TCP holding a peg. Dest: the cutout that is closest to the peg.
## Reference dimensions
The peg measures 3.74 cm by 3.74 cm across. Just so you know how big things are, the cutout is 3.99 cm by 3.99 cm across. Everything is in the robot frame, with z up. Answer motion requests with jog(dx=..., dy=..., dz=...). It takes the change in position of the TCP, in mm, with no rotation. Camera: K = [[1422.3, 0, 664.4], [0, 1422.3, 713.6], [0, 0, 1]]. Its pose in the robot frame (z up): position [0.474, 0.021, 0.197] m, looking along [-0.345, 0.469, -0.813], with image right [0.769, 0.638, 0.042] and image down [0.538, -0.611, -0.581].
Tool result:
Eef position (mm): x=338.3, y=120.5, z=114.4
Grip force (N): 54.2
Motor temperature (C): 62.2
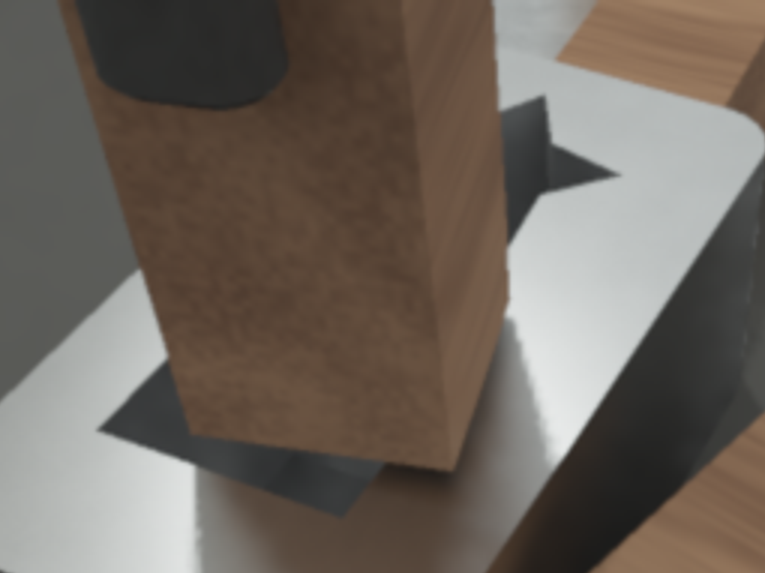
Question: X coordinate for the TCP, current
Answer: 338.3
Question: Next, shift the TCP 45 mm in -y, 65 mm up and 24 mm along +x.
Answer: jog(dx=24.0, dy=-45.0, dz=65.0)
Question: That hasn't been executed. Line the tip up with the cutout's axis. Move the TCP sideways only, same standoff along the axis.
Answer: jog(dx=-5.4, dy=-8.3, dz=0.0)
